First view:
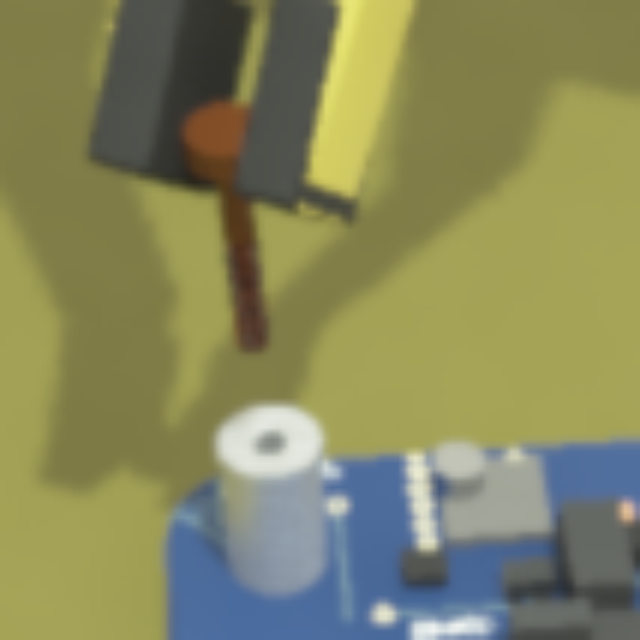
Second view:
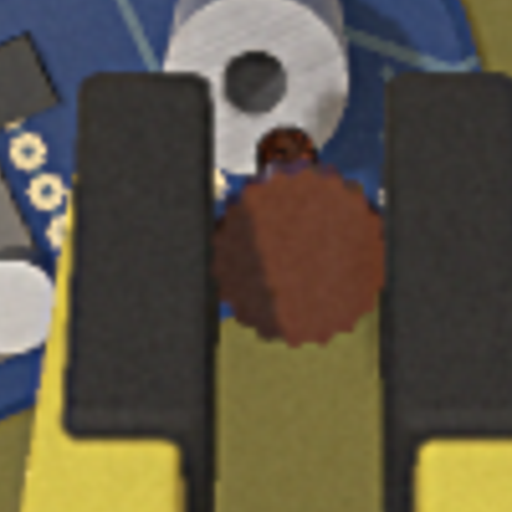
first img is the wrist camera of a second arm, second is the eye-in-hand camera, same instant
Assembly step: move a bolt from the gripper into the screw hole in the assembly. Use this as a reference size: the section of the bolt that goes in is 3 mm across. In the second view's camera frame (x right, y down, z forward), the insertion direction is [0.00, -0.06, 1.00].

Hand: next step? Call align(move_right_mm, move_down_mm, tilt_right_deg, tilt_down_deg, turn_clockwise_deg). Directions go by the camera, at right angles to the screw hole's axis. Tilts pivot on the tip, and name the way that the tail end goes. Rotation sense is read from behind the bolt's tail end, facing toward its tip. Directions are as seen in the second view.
align(-1.6, -1.5, -2, 2, 0)
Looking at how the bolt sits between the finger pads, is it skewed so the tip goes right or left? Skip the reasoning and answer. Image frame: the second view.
left
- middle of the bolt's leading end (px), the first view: [253, 342]
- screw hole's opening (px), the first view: [269, 440]
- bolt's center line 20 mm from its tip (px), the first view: [230, 156]
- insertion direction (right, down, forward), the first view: [-0.03, 0.68, 0.73]
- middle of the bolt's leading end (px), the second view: [285, 155]
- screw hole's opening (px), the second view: [254, 83]
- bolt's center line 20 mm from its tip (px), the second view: [298, 245]
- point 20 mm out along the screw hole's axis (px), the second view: [248, 171]
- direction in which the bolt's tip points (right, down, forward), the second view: [-0.03, -0.03, 1.00]
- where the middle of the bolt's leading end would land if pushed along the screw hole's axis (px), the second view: [286, 113]
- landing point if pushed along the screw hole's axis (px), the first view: [259, 426]
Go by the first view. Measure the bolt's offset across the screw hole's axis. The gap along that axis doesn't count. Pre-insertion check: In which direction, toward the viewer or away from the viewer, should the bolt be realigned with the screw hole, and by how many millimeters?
Toward the viewer, 2.0 mm
